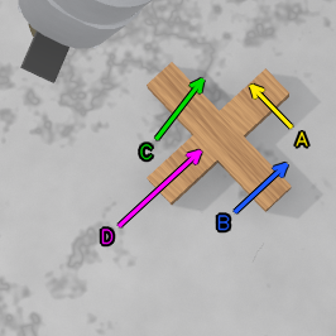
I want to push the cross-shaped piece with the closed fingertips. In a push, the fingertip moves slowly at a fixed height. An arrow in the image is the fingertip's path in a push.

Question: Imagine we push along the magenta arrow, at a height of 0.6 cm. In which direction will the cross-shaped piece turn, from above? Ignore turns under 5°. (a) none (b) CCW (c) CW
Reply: a
